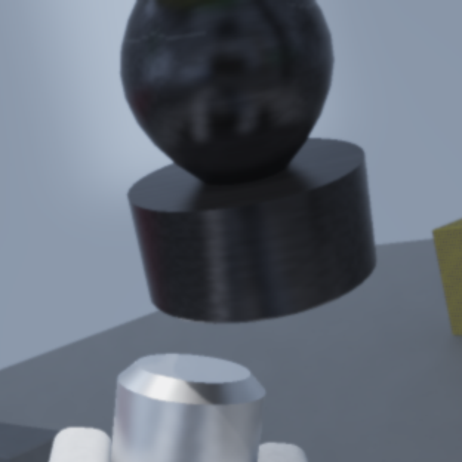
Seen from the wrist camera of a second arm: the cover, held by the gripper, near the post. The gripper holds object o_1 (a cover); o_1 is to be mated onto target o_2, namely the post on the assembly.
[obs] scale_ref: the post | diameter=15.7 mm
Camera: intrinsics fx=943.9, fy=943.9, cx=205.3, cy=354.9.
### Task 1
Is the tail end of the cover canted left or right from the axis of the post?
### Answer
left
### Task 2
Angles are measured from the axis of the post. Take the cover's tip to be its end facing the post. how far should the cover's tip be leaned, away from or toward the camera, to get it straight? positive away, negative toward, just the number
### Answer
-14°
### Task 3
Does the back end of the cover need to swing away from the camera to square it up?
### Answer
Yes
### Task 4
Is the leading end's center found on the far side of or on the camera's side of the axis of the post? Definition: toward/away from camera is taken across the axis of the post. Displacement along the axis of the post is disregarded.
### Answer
camera's side
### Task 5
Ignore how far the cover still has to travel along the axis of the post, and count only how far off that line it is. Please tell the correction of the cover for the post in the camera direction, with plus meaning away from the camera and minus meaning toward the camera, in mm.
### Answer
+7 mm
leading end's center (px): [261, 276]
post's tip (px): [193, 367]
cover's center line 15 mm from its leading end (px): [235, 119]
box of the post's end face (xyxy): [136, 354, 250, 382]
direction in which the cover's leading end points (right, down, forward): [0.18, 0.89, 0.42]
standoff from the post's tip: 11 mm
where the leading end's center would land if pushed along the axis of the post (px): [249, 390]
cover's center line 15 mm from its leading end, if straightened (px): [280, 114]
